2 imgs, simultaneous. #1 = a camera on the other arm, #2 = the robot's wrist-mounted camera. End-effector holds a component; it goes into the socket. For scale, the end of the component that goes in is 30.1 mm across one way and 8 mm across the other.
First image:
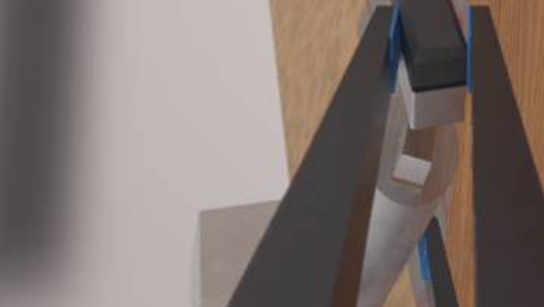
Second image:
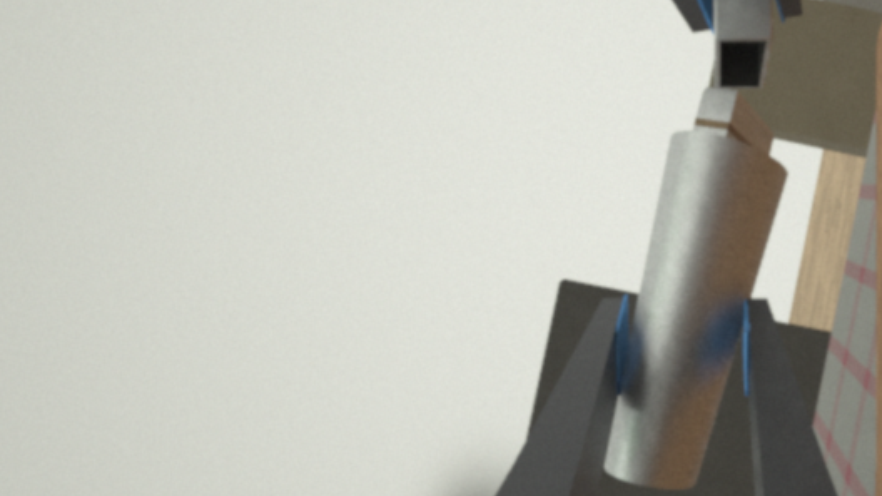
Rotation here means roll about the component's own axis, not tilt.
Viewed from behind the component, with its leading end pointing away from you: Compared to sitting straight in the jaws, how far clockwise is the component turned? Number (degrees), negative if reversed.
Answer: -20
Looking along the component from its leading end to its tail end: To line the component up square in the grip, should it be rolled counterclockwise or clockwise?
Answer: counterclockwise
